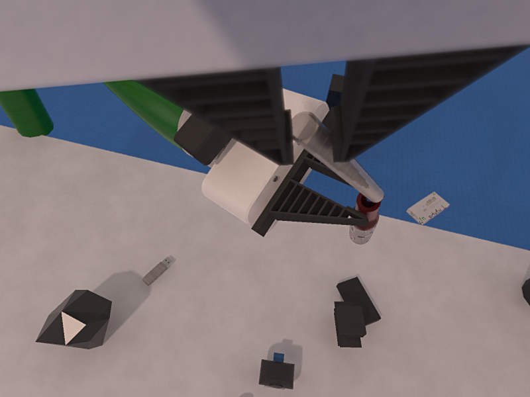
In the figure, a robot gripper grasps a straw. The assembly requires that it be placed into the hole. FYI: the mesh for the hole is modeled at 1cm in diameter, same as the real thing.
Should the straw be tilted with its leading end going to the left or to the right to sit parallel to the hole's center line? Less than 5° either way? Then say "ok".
Left
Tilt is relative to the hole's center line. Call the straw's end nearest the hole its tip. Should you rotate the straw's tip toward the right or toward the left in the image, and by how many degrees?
Toward the left, 12°
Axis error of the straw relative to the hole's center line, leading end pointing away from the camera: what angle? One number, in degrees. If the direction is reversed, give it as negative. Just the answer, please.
+10
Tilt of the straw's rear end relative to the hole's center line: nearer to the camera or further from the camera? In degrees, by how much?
10° nearer
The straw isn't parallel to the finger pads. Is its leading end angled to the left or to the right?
Right
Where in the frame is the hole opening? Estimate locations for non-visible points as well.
[368, 200]
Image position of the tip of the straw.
[375, 195]
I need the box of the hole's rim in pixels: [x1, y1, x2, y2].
[360, 193, 376, 207]
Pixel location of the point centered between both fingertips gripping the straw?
[312, 147]
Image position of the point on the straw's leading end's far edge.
[377, 187]
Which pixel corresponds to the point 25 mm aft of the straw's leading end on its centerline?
[368, 187]
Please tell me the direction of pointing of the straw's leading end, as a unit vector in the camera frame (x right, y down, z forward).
[0.46, 0.14, 0.87]
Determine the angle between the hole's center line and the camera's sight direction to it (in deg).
15
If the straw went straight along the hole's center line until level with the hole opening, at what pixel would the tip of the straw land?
[374, 200]
